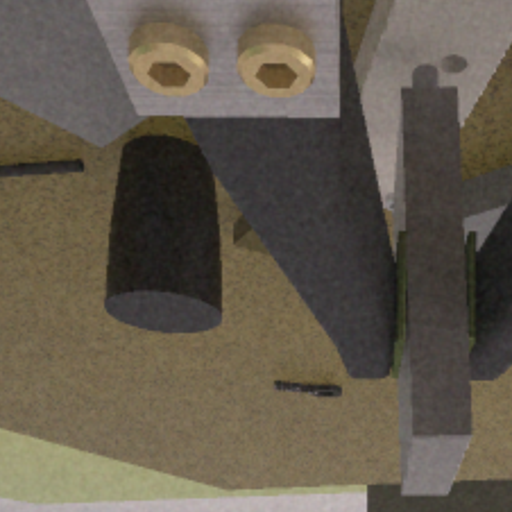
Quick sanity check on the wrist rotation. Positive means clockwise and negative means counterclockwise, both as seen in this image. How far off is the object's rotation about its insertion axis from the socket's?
-12.7°

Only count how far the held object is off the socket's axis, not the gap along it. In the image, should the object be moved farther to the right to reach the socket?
Yes

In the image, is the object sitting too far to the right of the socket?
No

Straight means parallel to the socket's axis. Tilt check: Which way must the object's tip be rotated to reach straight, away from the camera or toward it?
The tip must be rotated 7.0° toward the camera.

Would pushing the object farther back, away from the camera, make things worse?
No

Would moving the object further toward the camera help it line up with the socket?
No

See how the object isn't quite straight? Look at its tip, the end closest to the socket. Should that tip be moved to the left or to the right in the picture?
Right

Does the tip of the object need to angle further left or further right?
Further right

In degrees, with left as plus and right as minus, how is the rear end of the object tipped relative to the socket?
-3.2°
